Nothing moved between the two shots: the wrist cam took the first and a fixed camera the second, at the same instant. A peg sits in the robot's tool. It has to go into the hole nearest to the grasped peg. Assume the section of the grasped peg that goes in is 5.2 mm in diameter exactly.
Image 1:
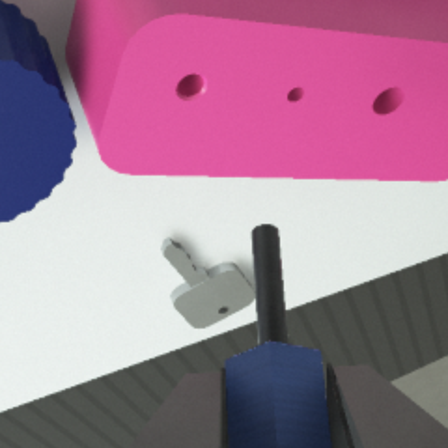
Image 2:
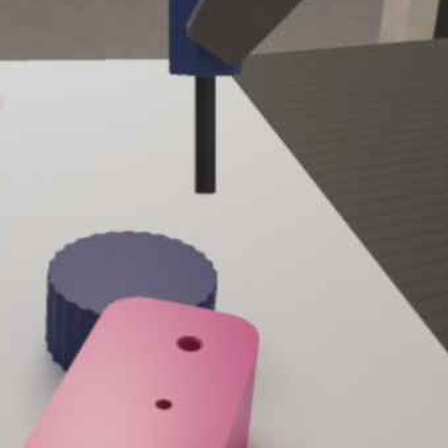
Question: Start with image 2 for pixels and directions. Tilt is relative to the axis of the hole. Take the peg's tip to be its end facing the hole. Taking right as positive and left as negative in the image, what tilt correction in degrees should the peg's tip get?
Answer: -5°
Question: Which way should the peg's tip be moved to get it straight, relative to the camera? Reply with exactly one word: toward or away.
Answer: away
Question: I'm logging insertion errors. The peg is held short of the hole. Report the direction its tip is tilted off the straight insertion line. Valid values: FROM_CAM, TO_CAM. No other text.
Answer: TO_CAM
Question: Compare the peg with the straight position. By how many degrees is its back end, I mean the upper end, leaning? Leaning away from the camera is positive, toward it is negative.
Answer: +16°
